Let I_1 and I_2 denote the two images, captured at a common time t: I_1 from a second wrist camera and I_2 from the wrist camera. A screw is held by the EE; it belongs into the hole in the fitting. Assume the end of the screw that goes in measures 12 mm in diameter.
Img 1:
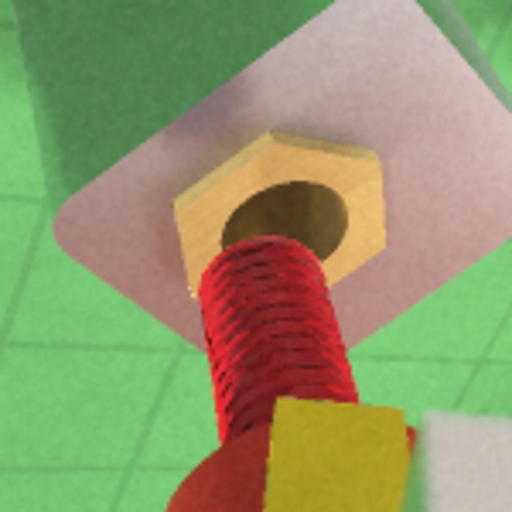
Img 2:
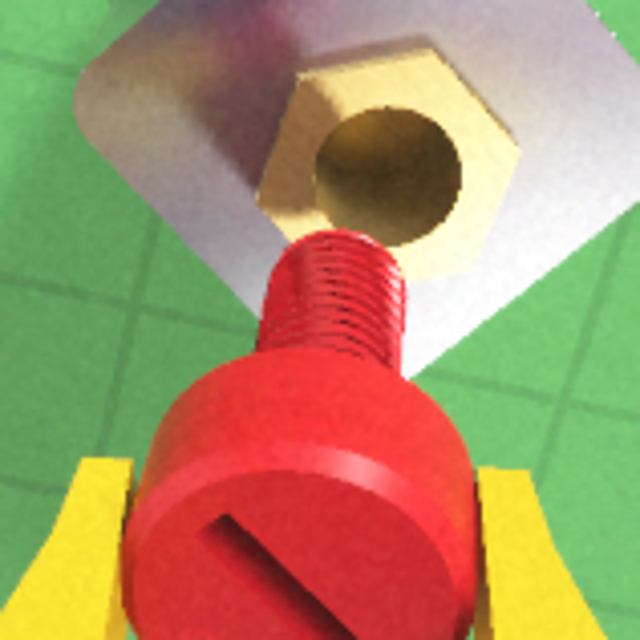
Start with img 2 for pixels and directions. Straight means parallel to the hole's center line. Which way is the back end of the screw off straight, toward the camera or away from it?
Away from the camera, by 6°.

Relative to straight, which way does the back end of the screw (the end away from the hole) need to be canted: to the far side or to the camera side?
Camera side

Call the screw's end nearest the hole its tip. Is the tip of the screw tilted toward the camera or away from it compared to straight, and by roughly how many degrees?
Toward the camera, 6°

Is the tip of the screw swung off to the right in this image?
Yes.

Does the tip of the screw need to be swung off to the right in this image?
No.

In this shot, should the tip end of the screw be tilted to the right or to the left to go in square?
It should be tilted to the left.

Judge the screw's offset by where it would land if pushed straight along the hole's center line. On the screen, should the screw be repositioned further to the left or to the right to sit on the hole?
It should be repositioned further to the right.

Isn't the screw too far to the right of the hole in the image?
No

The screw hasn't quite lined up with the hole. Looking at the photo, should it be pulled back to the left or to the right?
It should be pulled back to the right.

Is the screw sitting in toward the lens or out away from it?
out

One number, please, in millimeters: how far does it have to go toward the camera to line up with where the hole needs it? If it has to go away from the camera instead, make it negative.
+5.0 mm
